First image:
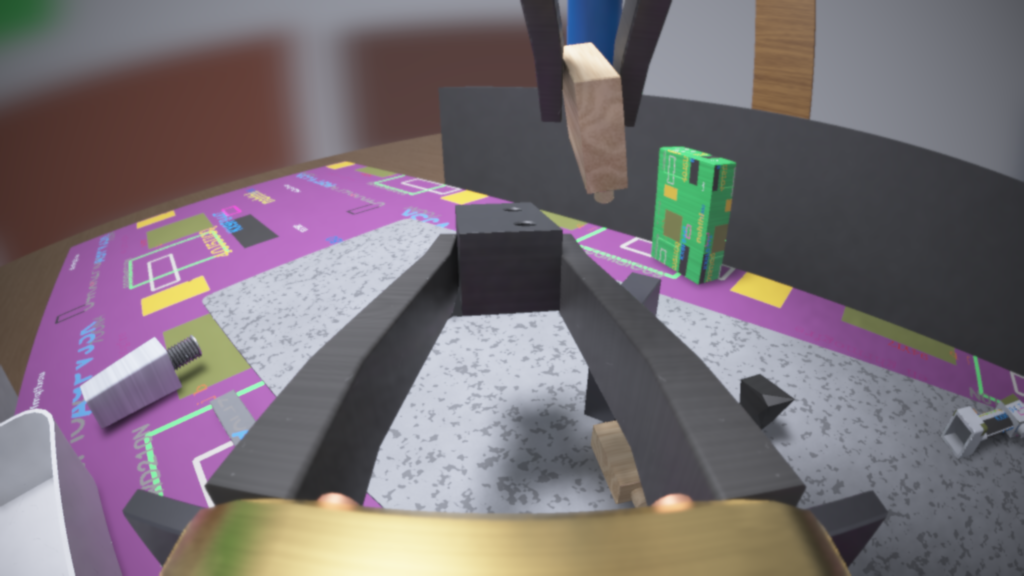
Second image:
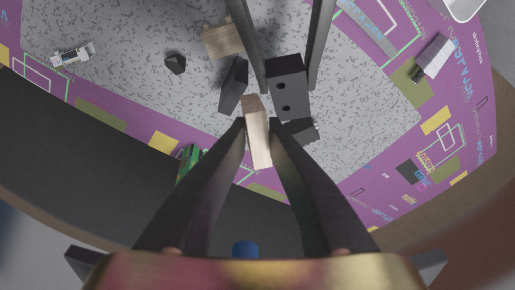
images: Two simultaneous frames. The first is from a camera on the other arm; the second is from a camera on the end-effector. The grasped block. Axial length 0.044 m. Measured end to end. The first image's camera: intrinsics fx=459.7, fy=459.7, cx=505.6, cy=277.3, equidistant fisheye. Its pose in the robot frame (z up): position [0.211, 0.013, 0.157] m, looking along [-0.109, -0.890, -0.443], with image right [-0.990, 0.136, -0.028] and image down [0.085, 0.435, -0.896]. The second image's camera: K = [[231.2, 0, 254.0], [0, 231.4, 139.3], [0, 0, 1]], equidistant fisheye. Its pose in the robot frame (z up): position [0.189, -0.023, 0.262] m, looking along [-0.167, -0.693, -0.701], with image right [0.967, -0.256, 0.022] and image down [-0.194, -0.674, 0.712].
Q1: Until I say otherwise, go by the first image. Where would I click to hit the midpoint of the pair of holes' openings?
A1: (518, 216)

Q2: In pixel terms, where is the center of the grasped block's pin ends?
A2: (597, 179)

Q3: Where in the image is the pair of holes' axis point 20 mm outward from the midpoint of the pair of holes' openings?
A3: (518, 158)

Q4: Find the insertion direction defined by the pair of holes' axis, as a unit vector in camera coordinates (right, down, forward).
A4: [0.01, 0.95, 0.31]

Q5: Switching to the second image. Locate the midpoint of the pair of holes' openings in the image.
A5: (283, 98)

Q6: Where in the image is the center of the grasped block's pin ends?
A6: (250, 115)

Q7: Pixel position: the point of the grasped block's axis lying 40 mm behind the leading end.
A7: (258, 139)

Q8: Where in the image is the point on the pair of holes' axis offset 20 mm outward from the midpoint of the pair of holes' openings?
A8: (286, 115)

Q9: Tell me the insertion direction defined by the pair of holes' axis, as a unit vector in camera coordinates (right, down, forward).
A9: [-0.02, -0.80, 0.60]

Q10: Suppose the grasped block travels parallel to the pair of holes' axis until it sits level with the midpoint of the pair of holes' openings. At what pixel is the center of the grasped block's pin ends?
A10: (250, 104)

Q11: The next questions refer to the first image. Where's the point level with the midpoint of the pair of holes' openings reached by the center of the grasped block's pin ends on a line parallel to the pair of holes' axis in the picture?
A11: (596, 214)

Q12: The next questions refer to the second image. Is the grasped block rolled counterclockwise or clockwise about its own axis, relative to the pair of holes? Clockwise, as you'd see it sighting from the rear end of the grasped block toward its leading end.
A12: Clockwise

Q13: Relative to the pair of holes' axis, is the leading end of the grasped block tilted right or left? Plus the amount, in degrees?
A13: Left, 10°

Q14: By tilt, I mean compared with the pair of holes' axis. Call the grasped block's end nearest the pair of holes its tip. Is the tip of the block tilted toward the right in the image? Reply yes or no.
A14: no

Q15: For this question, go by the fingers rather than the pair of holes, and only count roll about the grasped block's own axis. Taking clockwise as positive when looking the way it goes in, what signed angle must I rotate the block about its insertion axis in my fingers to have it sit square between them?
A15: 8°

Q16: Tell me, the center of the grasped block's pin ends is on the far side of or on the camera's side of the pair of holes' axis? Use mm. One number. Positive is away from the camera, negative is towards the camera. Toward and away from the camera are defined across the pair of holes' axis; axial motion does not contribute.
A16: 4.9

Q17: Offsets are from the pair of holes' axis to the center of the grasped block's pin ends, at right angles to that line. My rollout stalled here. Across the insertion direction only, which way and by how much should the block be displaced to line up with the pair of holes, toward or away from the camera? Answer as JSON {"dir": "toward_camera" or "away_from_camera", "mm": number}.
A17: {"dir": "toward_camera", "mm": 4.9}

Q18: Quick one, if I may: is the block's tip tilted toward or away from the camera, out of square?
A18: Away
